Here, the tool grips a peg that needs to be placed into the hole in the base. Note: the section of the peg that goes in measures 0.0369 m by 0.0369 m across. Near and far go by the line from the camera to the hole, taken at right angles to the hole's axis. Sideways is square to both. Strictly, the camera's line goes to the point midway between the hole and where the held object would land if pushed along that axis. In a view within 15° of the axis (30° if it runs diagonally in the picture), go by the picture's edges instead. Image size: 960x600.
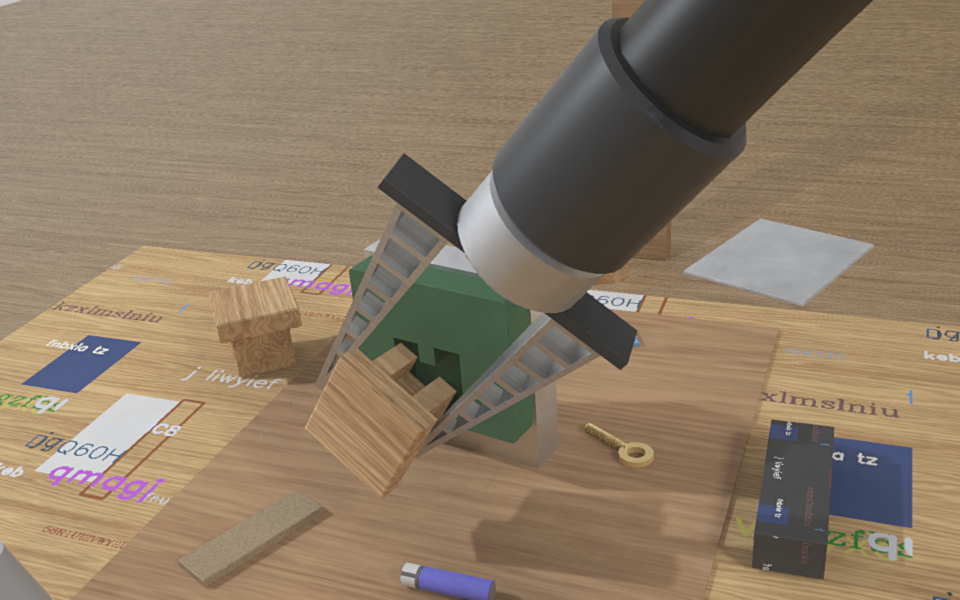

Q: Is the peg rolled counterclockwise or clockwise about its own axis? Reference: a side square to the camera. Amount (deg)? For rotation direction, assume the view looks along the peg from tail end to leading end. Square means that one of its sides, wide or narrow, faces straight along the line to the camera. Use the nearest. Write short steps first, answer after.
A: Across its leading end, its midline runs from [387, 367] to [441, 415]
Square to the camera, that would run from [393, 361] to [436, 421]
So it's rolled about 18° counterclockwise
So: counterclockwise, 18°

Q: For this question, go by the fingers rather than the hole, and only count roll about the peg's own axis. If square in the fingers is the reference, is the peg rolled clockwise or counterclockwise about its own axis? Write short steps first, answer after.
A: Across its leading end, its midline runs from [387, 367] to [441, 415]
Square in the fingers, that would run from [390, 363] to [438, 419]
So it's rolled about 10° counterclockwise
So: counterclockwise

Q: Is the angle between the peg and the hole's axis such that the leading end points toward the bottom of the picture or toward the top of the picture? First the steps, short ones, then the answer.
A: Leading end at [414, 391]
30 mm back along its center line: [378, 417]
If it were straight, that would be at [378, 422]
The difference has a component of 3.6 px toward the top of the picture
At about 2.1 px/mm, that's 3.6 / 2.1 = 1.7 mm
Its tail end leans asin(1.7 / 30) = 3° that way, so its leading end points toward the bottom of the picture
So: down

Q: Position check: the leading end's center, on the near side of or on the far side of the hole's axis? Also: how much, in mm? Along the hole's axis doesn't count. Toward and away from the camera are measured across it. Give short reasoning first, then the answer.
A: Leading end at [414, 391], hole at [429, 379]
Gap along the axis ≈ 28.3 mm
Pushed straight in, it lands at [445, 364]
Its miss has a component of 22.3 px to the near side
Scale that way ≈ 1.31 px/mm
Offset = 22.3 / 1.31 = 17.0 mm
So: near side, 17.0 mm

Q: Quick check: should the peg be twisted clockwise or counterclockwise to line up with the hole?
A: counterclockwise

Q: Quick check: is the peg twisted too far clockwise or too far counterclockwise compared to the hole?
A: clockwise

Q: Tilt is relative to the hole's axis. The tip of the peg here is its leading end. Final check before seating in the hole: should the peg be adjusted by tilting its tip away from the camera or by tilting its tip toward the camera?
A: It should be adjusted by tilting its tip 4° toward the camera.

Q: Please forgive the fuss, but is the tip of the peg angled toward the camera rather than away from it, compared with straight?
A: No

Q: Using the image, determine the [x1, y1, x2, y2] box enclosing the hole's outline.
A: [394, 339, 464, 420]

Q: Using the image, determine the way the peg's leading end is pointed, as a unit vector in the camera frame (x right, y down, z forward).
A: [0.53, -0.34, 0.78]

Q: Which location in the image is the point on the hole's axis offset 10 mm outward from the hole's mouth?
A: [418, 388]

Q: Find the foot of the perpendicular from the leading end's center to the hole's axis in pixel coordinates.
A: [397, 406]

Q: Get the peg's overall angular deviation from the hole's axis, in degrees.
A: 5°
